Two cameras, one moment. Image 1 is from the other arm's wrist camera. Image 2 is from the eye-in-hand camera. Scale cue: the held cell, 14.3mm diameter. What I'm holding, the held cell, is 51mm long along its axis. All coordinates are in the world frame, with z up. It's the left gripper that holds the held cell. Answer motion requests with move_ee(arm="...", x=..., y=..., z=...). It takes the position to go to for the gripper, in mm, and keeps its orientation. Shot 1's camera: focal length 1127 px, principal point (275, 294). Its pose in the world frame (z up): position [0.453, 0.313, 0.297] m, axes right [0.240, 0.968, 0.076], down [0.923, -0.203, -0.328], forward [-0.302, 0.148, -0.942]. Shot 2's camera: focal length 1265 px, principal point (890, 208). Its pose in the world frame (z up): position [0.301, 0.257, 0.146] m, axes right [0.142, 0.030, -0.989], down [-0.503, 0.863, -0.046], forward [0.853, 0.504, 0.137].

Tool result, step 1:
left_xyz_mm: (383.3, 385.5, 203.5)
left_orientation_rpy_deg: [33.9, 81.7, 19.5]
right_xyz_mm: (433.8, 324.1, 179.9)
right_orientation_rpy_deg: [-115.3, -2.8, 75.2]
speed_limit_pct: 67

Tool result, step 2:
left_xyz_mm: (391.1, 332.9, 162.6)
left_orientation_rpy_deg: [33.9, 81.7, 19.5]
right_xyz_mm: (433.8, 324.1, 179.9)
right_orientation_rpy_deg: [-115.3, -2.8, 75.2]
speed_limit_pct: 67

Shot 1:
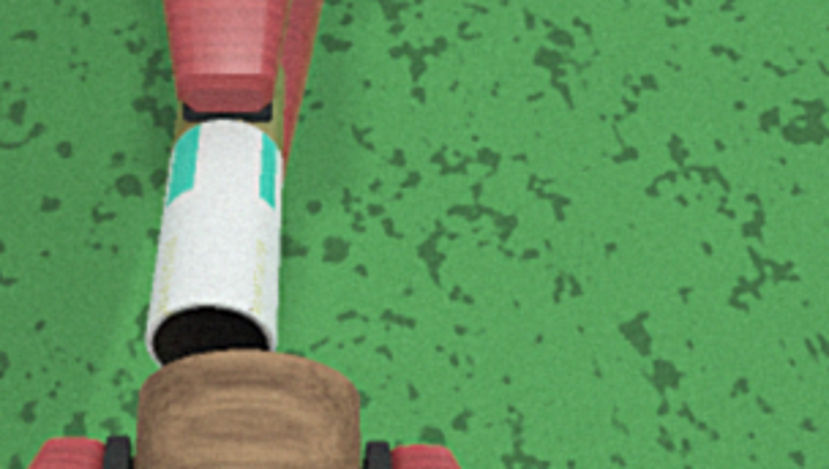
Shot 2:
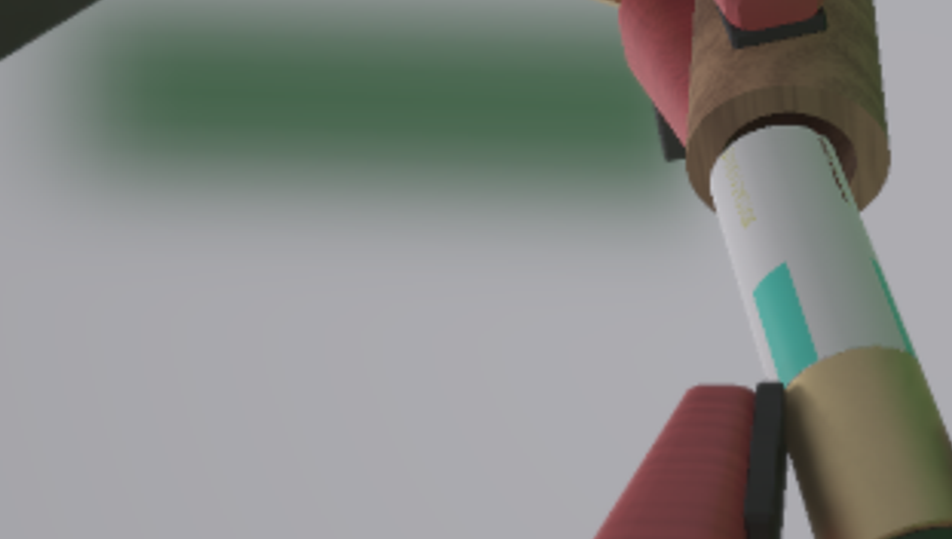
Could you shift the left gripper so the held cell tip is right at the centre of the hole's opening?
move_ee(arm="left", x=398.0, y=335.6, z=162.5)
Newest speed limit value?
67%
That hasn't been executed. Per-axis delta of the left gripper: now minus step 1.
(7.8, -52.6, -40.9)
